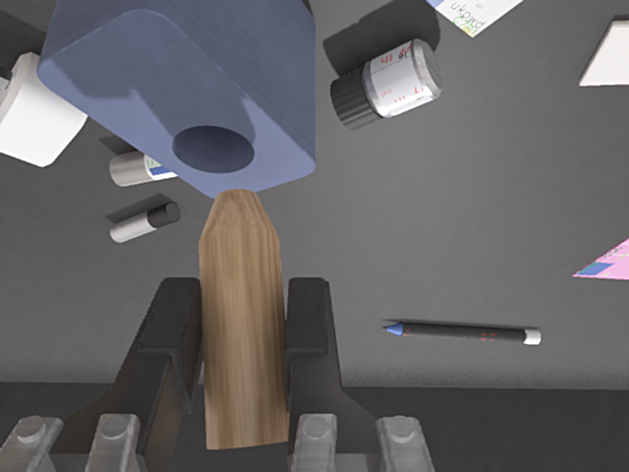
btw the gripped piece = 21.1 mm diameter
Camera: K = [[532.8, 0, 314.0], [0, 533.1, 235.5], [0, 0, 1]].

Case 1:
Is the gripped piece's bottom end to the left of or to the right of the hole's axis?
Right

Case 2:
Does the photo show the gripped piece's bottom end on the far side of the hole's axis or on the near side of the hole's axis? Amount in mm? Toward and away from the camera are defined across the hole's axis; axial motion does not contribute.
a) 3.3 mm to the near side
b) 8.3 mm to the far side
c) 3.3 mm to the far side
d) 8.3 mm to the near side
b

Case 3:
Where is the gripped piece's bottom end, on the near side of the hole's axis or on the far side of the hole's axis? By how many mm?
Far side, 8.3 mm

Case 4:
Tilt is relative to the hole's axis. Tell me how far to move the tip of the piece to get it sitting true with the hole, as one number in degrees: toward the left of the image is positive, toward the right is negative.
-7°

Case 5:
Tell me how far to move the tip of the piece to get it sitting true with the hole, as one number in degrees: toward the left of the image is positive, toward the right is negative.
-7°

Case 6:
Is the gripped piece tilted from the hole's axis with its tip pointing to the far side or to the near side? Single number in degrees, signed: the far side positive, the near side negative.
-8

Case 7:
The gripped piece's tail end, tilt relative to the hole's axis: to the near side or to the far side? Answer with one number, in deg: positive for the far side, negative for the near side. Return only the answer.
8
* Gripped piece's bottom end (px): (236, 196)
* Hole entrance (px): (213, 151)
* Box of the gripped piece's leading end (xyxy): [215, 188, 256, 204]
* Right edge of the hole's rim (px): (254, 155)
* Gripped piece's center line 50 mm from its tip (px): (248, 385)
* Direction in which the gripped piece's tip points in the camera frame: [-0.10, -0.95, 0.29]
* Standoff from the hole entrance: 8.4 mm
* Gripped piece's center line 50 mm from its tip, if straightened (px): (222, 383)
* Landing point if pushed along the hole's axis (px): (238, 170)
